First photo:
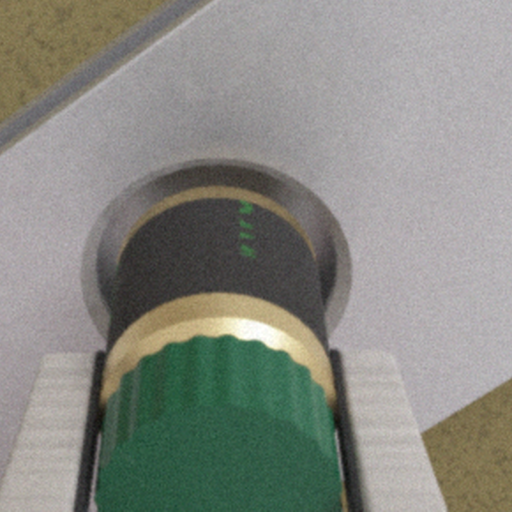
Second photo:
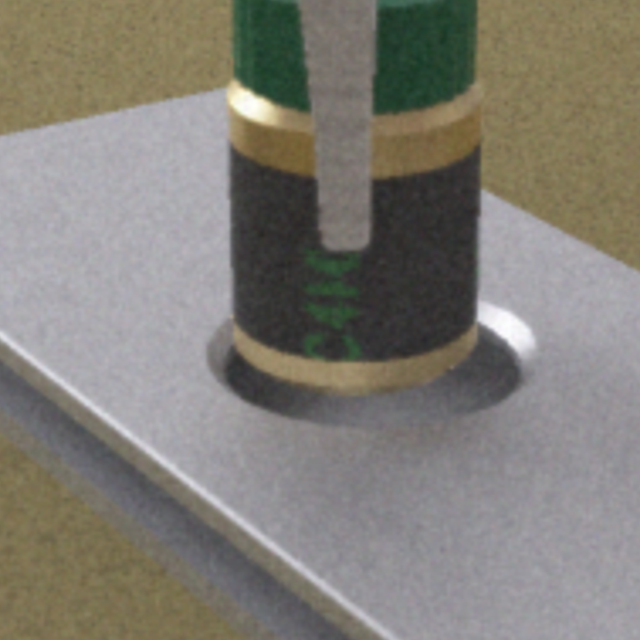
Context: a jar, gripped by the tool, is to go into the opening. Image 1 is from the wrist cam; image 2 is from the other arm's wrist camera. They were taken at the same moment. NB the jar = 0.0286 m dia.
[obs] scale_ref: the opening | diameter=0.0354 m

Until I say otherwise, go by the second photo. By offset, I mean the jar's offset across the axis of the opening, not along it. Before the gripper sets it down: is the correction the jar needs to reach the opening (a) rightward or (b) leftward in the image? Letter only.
a
